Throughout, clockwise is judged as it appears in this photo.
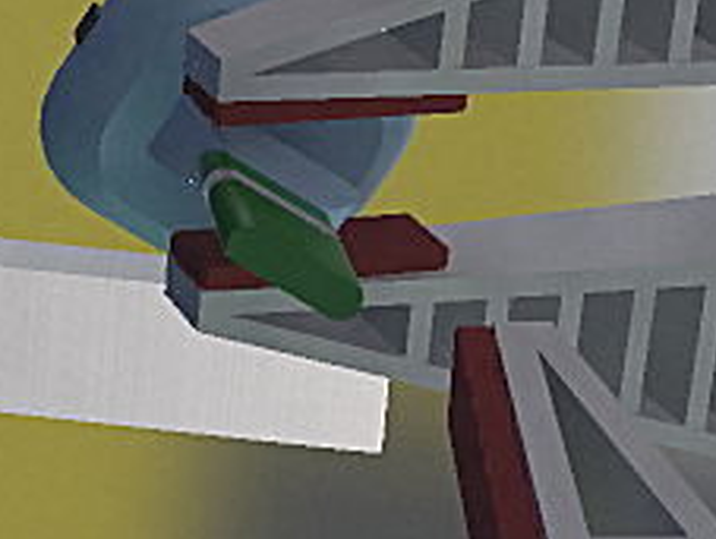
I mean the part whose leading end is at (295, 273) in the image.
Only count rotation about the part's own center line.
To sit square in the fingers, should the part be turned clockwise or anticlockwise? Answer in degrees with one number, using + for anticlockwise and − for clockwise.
30
